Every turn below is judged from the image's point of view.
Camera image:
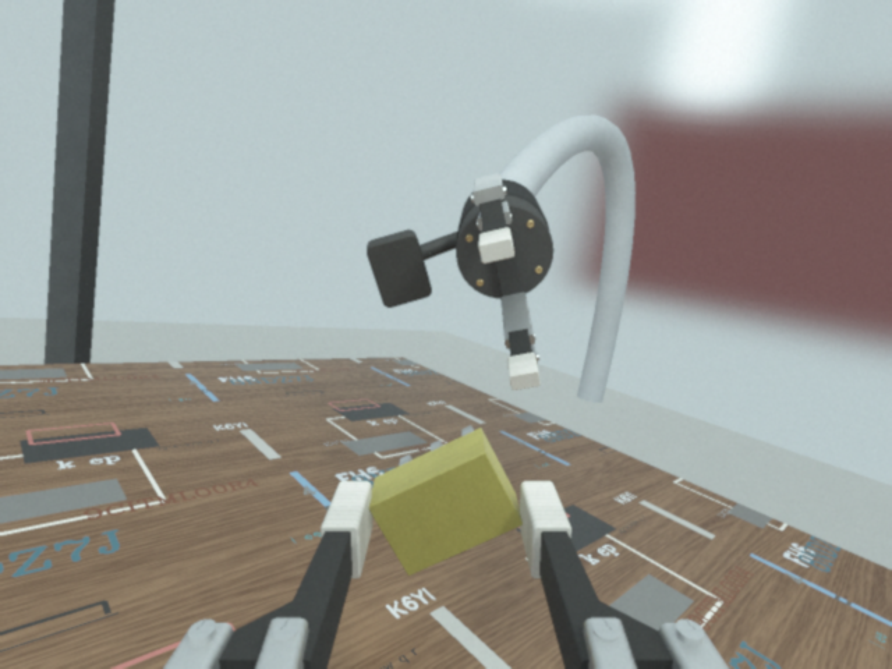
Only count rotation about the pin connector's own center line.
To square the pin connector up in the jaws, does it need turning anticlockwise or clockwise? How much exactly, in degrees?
26.9° clockwise
